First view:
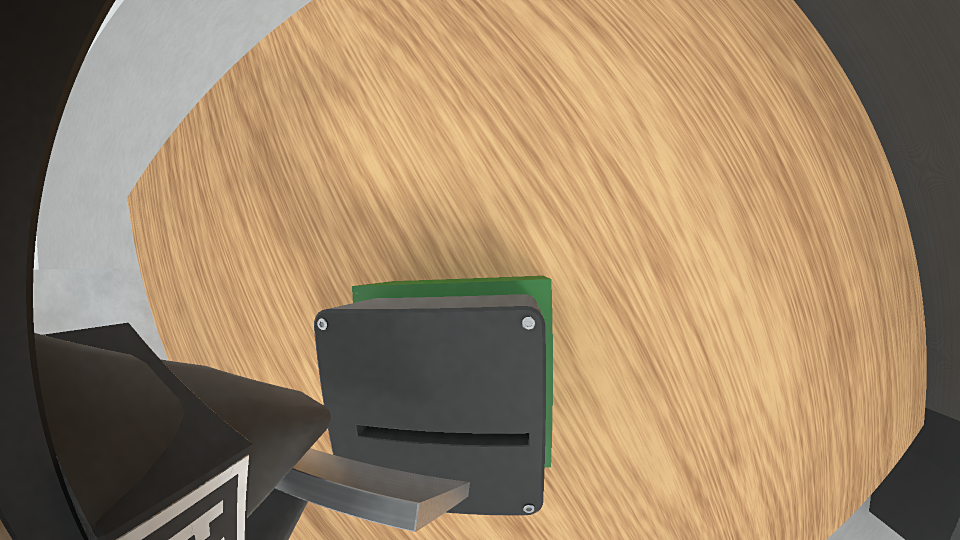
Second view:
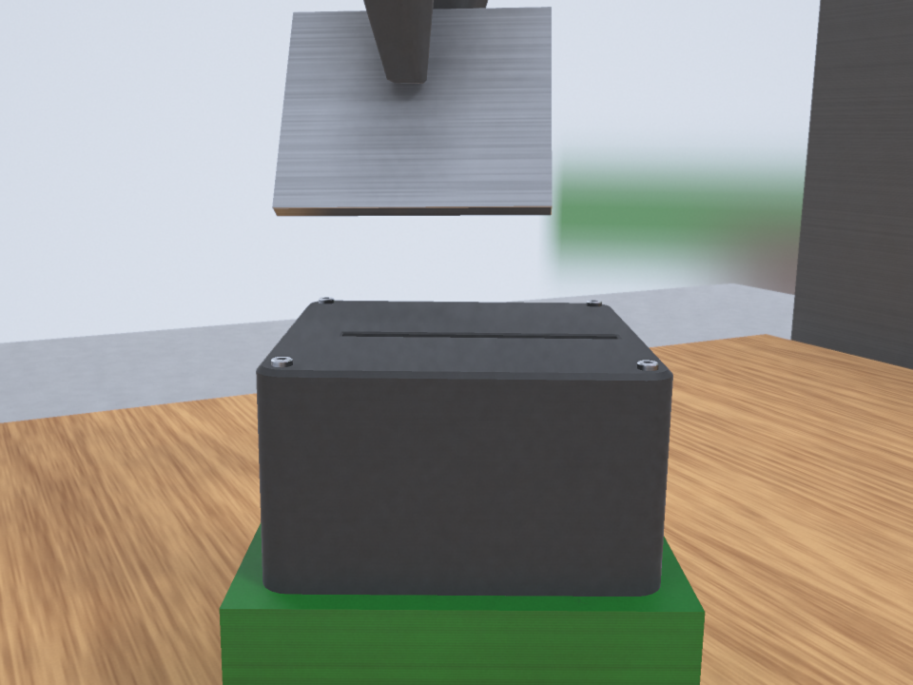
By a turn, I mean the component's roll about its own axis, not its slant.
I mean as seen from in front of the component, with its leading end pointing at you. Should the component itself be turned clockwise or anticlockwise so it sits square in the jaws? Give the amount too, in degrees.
23° anticlockwise
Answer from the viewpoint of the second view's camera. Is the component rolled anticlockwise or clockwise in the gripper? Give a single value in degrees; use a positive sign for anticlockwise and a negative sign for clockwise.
-23
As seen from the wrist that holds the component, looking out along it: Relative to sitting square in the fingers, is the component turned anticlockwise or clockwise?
anticlockwise
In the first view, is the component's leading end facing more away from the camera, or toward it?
away
